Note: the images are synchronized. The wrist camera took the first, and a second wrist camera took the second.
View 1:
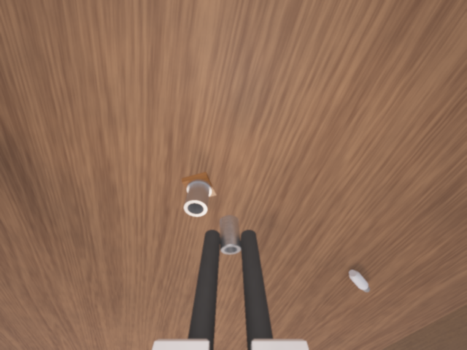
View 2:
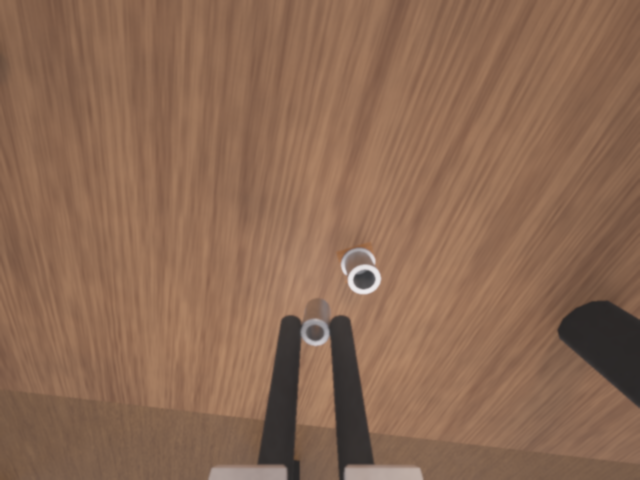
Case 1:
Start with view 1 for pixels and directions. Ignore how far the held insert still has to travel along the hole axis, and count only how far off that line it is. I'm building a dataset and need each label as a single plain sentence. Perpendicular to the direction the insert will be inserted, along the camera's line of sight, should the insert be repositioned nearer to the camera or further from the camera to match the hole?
It should be repositioned further from the camera.

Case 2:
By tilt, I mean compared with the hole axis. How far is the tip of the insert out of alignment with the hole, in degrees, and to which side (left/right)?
4 degrees, left

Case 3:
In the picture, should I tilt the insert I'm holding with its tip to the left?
No

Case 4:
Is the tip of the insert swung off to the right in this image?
No.

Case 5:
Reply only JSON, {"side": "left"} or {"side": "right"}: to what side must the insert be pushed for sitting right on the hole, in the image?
{"side": "left"}

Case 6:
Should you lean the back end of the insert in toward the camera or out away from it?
toward
